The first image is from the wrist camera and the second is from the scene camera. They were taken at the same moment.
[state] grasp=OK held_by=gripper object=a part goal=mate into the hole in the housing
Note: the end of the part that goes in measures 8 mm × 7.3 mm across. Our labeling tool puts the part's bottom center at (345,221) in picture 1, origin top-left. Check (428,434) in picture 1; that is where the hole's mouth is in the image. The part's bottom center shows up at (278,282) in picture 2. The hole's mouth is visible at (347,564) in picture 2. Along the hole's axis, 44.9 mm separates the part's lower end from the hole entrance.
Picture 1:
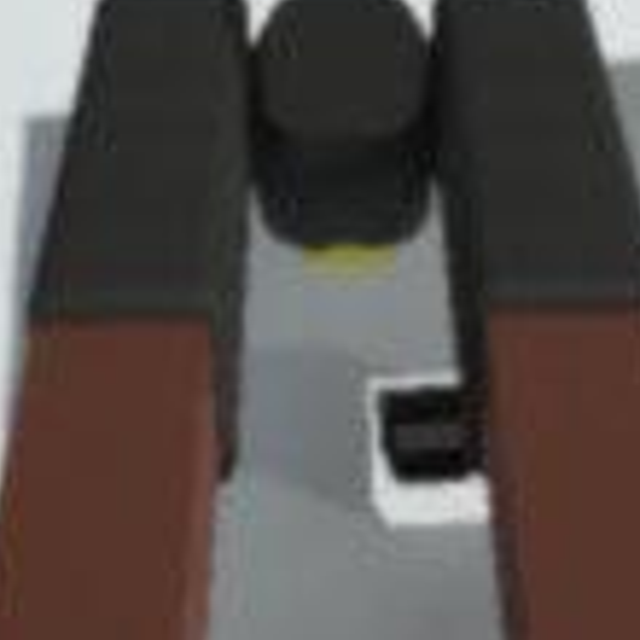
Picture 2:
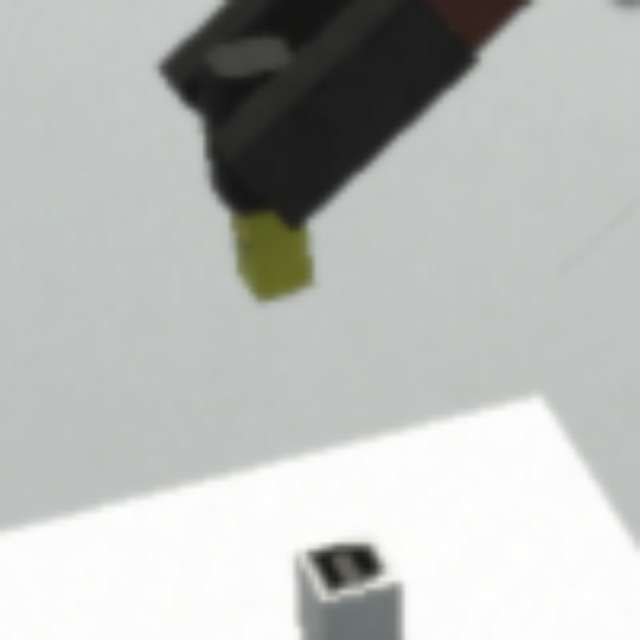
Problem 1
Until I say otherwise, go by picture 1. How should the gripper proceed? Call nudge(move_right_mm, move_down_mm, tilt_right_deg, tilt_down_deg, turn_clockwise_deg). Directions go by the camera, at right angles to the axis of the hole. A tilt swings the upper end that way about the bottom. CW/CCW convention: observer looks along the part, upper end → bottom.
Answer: nudge(0.5, 6.5, -9, 1, -1)
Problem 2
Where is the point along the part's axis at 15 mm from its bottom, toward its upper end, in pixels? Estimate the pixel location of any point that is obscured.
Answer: (343,147)
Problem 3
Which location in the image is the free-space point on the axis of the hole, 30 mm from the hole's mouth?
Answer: (383,360)
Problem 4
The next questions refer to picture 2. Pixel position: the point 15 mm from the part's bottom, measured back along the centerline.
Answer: (263,167)
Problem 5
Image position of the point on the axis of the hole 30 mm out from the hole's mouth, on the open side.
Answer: (336,369)
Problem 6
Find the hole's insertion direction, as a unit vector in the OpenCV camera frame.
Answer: [-0.01, 0.81, 0.59]
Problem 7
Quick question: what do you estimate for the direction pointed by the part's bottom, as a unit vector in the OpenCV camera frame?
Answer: [0.06, 0.88, 0.48]
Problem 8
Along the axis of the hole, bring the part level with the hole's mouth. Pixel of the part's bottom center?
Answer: (298,579)
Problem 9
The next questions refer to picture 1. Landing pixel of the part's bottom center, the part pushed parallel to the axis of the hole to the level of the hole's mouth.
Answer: (421,362)
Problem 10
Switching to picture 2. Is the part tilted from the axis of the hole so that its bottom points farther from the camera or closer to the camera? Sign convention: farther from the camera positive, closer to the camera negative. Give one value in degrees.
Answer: -8
